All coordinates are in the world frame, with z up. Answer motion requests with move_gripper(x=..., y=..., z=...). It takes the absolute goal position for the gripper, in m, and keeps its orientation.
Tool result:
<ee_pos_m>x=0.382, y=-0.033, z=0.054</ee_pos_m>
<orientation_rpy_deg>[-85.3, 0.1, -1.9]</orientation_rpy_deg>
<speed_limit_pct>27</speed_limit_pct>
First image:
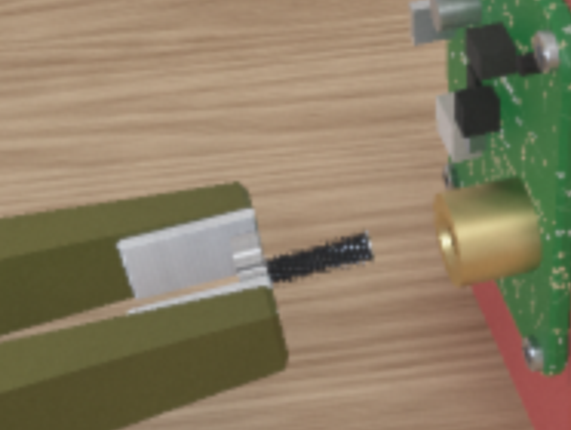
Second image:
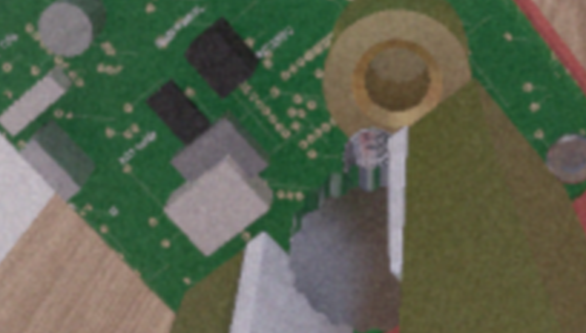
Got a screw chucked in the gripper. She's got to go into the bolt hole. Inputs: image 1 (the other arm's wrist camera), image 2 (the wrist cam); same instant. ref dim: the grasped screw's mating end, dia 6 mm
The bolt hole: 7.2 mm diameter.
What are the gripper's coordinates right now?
x=0.382, y=-0.033, z=0.054
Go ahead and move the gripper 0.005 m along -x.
move_gripper(x=0.377, y=-0.033, z=0.054)
